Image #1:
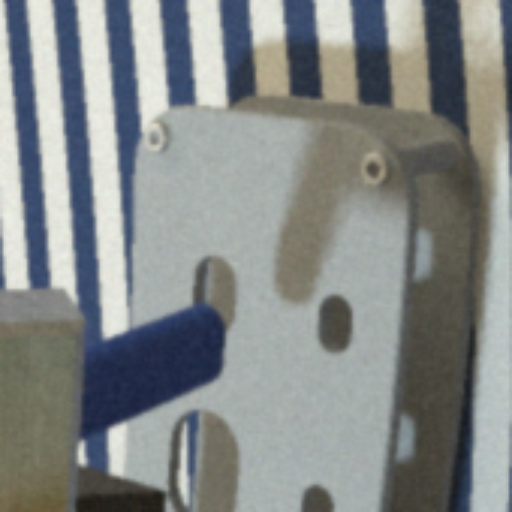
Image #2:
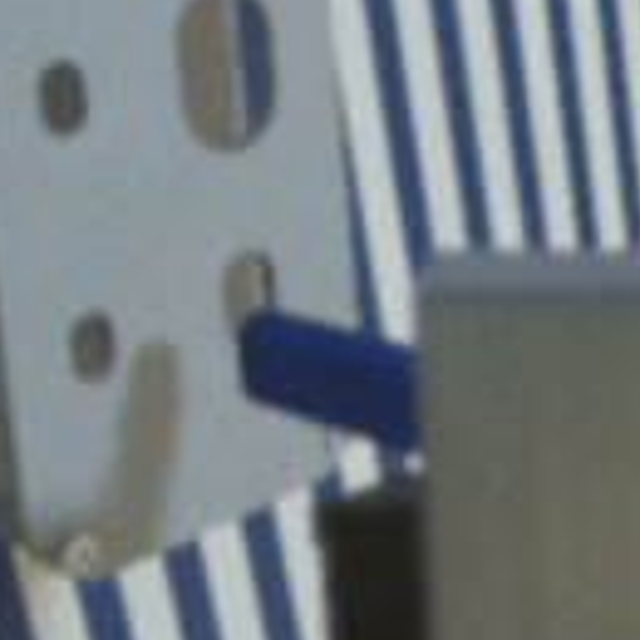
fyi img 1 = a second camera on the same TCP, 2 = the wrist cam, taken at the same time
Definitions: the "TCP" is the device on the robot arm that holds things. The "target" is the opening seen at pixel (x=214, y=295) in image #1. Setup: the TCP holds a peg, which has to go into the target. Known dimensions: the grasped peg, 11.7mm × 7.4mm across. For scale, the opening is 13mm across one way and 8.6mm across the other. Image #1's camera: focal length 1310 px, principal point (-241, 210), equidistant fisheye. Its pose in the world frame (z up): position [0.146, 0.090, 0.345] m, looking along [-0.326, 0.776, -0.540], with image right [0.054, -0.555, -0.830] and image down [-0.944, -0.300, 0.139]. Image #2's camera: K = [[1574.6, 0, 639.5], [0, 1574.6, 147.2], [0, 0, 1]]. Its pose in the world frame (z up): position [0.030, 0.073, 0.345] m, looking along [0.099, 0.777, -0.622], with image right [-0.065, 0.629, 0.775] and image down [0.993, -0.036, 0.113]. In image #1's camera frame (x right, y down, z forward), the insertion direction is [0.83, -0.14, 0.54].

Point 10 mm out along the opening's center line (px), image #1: (175, 307)
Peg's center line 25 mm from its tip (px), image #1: (93, 389)
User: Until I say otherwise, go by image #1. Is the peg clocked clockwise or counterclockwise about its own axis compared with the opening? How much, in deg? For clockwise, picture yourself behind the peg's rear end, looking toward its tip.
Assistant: Clockwise, 1 degree
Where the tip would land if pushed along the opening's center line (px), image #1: (284, 314)
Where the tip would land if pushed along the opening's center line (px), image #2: (160, 323)
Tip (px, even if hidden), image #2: (261, 355)
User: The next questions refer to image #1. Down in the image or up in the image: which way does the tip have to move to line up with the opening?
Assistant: Up
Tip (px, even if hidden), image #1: (206, 342)
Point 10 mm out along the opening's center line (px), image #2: (298, 310)
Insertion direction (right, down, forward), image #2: [-0.77, -0.11, 0.62]
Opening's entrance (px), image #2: (249, 297)
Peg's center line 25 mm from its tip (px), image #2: (401, 396)
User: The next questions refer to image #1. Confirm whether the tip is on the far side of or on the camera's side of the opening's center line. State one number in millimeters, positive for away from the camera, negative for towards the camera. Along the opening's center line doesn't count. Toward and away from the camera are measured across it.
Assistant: -12
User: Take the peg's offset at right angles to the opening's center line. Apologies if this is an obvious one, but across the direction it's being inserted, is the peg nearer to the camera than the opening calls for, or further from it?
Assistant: nearer
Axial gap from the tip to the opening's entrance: 20 mm
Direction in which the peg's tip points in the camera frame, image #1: [0.81, -0.17, 0.56]
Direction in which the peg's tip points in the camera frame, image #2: [-0.75, -0.09, 0.65]
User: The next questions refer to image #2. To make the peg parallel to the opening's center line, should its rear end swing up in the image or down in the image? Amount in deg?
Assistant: Down, 1 degree
